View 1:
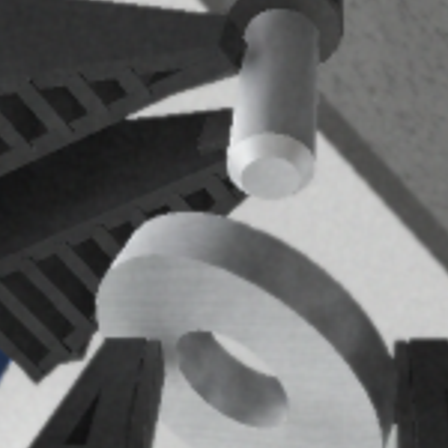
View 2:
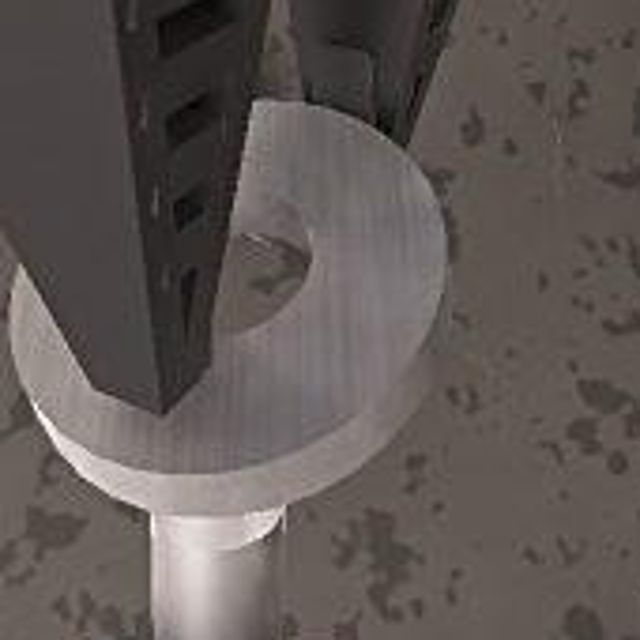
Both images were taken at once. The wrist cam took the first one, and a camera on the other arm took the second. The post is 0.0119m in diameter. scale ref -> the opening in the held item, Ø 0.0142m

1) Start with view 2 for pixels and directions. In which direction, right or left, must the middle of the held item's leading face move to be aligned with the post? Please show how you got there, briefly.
Leading end at (240, 304), post at (218, 478)
Gap along the axis ≈ 18.6 mm
Pushed straight on, it lands at (240, 494)
Its miss has a component of 22.1 px right
Scale that way ≈ 11.43 px/mm
Offset = 22.1 / 11.43 = 1.9 mm
So: left
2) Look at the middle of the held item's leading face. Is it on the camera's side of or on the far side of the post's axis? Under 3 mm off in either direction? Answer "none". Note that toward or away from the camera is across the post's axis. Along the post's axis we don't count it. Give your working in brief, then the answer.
View 2: leading end at (240, 304), post at (218, 478)
View 1: leading end at (255, 331), post at (270, 179)
Let g be the gap along the axis, d the offset away from view 2's camera, and s the offset to the right in view 2
s ≈ 1.9 mm
In view 2 it looks 12.9 mm out along the axis: 0.76 g + 0.65 d - 0.01 s = 12.9
In view 1 it looks 15.8 mm out along the axis: 0.75 g - 0.41 d + 0.52 s = 15.8
Solving: g = 18.7 mm, d = -2.0 mm
So: none
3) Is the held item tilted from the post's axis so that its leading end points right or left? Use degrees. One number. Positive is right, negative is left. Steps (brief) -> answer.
Leading end at (240, 304)
10 mm back along its center line: (214, 225)
If it were straight, that would be at (239, 195)
The difference has a component of 25.2 px left
At about 12.57 px/mm, that's 25.2 / 12.57 = 2.0 mm
Its rear end leans asin(2.0 / 10) = 12° that way, so its leading end points right
So: +12
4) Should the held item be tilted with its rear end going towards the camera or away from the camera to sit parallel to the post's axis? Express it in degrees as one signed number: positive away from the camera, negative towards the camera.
+20
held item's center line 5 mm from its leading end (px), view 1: (234, 372)
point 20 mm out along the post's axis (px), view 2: (216, 277)
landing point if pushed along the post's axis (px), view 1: (266, 193)
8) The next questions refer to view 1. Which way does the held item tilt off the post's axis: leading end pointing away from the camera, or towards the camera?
towards
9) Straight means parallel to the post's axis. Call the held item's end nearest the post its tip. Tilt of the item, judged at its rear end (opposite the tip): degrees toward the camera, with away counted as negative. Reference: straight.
-3°
